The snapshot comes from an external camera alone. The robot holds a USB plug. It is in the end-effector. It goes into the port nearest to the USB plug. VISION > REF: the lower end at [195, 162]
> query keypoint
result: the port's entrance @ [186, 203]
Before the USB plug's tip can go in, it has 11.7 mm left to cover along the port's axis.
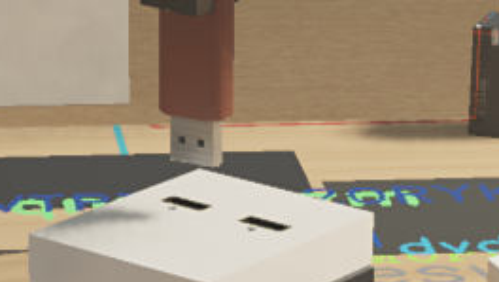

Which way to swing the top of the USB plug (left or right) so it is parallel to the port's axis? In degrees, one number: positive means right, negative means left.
0

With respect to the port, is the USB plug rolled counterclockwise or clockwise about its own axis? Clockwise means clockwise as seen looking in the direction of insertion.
Counterclockwise

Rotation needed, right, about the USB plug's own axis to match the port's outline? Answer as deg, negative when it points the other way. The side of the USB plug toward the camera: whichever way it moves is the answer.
-9

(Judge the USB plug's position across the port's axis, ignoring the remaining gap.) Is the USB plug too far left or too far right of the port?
right

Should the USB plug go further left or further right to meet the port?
left

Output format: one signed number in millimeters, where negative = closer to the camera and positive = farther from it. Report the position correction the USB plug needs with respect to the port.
3.7

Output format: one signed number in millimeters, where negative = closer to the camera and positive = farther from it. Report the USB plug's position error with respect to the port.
-3.7

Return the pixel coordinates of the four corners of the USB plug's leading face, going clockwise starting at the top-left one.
[169, 160], [178, 155], [222, 163], [213, 168]

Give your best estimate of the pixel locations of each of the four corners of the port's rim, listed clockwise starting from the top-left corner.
[159, 200], [172, 195], [212, 206], [200, 211]

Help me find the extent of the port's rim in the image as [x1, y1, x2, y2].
[159, 195, 212, 211]

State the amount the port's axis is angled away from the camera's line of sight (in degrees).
72°

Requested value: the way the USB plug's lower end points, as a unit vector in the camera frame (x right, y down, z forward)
[-0.03, 0.90, 0.43]

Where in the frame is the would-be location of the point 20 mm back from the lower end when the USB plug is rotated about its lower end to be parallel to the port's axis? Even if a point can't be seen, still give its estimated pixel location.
[196, 81]
